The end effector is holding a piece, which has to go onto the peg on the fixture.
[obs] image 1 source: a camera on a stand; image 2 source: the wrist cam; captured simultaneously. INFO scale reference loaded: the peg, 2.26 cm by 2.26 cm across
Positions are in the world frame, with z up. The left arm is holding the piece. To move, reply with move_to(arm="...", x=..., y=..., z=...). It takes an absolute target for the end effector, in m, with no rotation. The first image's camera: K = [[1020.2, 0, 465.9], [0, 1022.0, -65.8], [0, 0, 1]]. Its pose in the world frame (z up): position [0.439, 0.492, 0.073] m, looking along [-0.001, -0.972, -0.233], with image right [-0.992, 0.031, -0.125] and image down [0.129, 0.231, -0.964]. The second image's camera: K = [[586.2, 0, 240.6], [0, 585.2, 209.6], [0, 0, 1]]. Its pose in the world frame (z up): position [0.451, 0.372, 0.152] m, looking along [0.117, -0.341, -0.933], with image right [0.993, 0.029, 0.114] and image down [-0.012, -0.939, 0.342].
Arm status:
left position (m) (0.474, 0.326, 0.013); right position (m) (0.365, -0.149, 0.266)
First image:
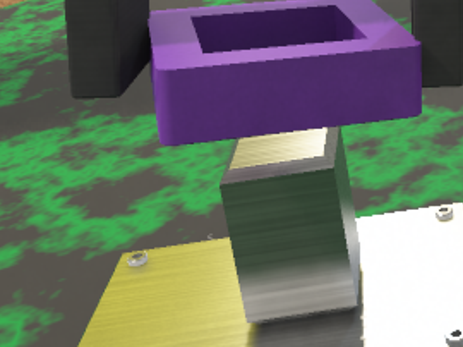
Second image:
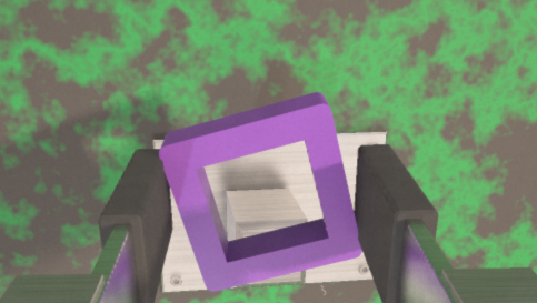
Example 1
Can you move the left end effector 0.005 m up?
move_to(arm="left", x=0.474, y=0.326, z=0.018)
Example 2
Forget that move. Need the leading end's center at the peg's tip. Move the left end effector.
move_to(arm="left", x=0.482, y=0.296, z=-0.009)
